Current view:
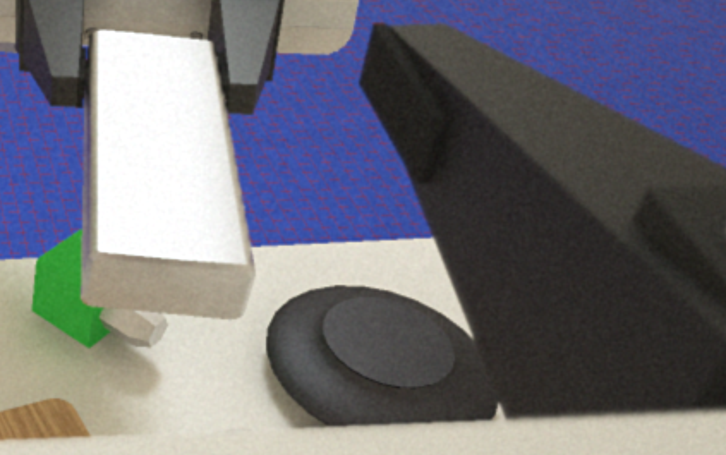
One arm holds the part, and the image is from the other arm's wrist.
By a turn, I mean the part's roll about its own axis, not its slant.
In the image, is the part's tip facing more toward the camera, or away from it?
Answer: toward
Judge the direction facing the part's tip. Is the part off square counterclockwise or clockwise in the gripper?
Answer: clockwise
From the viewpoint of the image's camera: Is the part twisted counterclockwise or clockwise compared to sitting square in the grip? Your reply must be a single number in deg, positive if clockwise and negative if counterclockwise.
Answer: 4
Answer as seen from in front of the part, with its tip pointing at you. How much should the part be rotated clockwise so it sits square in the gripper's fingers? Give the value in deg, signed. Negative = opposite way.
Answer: -4
